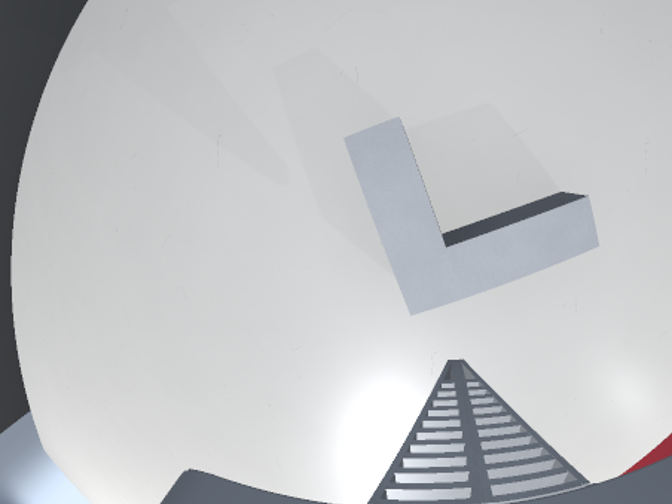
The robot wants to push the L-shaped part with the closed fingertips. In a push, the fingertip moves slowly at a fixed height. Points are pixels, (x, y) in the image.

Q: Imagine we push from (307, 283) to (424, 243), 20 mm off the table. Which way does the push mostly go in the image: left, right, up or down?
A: right

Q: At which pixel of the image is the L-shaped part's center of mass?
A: (459, 227)

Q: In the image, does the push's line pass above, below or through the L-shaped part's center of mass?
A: Through it

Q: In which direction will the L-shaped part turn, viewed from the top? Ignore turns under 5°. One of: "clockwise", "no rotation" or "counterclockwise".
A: no rotation
